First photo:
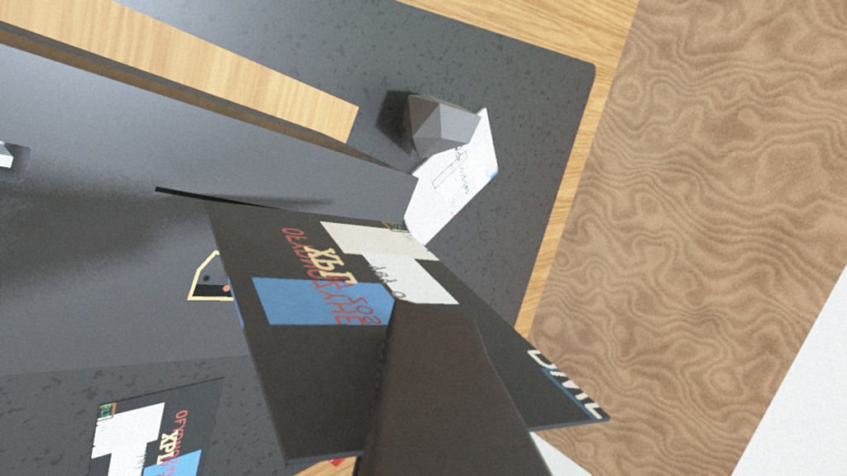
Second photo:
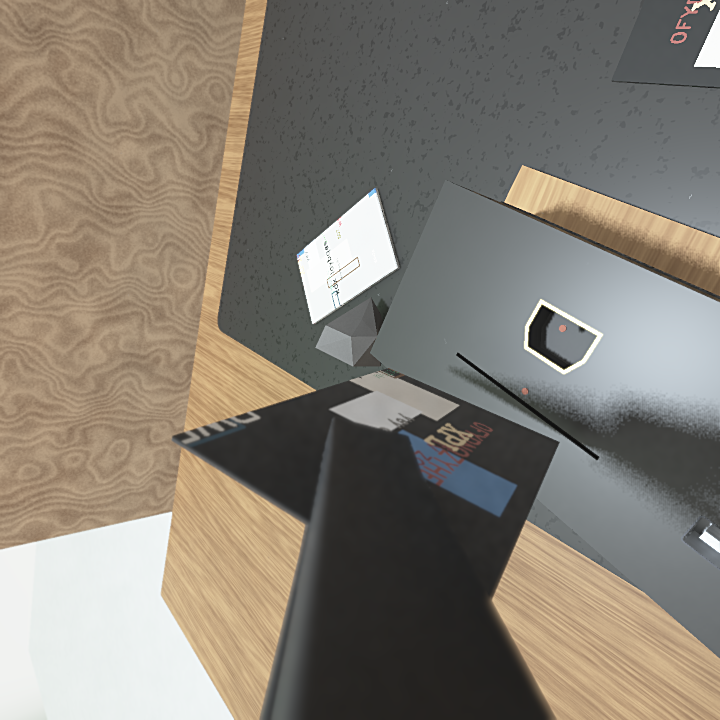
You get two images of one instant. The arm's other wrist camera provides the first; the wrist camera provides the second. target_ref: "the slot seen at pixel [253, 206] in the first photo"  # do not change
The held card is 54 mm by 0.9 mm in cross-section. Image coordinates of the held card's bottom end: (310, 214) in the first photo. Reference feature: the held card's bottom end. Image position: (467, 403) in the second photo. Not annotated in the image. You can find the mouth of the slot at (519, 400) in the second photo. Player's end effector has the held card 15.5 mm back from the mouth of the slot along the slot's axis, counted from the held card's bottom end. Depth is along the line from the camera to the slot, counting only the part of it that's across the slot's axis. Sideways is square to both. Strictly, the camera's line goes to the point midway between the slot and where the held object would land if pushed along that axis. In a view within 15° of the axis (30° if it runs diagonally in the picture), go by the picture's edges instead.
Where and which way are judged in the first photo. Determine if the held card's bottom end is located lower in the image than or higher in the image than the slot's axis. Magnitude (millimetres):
higher, 6.6 mm
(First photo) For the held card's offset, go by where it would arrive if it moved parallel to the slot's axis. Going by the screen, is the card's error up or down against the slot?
The error is up on the screen.
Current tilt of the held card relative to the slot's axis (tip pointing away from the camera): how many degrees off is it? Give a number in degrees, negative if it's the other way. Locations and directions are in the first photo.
17
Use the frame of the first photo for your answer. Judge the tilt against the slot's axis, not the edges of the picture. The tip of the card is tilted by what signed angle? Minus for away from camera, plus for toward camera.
-17°
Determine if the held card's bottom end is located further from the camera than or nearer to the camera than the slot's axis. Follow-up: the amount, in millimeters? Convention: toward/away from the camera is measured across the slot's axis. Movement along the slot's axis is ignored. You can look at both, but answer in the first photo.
further, 4.9 mm
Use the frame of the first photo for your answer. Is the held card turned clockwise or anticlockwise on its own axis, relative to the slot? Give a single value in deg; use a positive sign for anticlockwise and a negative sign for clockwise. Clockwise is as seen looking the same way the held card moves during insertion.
9
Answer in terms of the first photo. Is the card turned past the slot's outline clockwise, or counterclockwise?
counterclockwise
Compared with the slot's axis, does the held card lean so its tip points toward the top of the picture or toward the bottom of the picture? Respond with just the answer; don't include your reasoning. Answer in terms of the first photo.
up
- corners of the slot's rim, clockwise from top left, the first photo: (160, 187), (325, 216), (323, 220), (158, 192)
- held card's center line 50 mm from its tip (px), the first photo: (380, 306)
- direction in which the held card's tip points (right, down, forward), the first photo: [-0.45, -0.40, 0.80]
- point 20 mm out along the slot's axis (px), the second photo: (483, 404)
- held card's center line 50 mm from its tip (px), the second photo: (400, 450)
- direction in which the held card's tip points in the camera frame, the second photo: [0.47, -0.12, 0.88]
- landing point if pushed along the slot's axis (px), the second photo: (495, 400)
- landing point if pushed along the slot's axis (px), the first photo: (279, 194)
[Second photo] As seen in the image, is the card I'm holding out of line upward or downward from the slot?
upward
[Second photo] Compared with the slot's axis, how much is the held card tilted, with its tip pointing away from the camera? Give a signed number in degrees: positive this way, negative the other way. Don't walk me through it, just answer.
17
